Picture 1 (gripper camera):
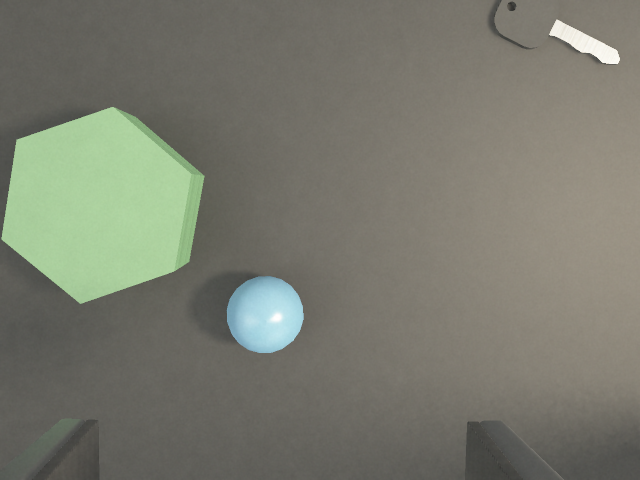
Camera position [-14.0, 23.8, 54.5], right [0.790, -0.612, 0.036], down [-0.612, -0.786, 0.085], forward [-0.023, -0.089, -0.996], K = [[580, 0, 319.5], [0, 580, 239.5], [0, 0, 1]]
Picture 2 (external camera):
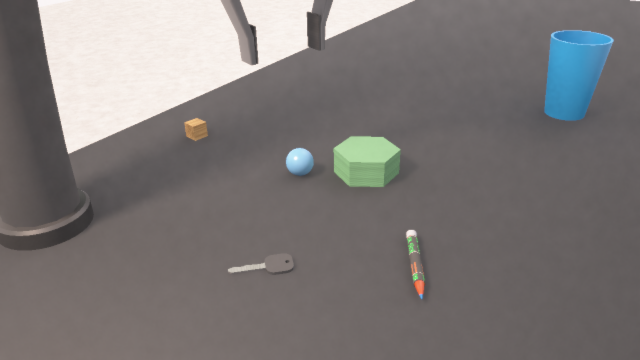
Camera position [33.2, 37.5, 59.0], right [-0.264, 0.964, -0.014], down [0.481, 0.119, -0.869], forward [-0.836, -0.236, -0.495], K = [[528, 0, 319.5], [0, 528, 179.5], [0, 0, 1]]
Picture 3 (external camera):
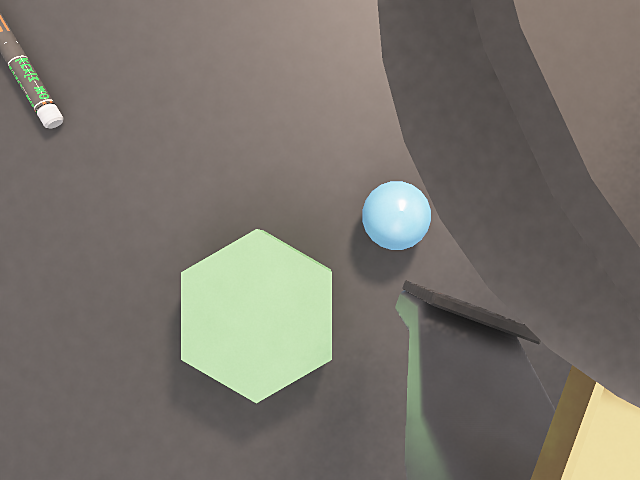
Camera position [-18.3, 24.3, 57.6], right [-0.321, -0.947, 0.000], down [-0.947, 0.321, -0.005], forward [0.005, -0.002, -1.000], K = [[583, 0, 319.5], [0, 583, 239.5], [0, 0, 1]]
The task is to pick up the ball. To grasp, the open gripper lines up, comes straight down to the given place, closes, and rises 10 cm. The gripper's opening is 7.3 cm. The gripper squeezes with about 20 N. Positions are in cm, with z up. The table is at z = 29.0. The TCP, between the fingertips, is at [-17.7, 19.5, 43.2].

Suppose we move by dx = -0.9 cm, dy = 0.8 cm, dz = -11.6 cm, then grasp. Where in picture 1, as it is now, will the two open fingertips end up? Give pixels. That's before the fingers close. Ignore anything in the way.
[168, 329] and [352, 330]

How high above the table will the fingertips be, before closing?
2.6 cm

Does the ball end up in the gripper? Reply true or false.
false
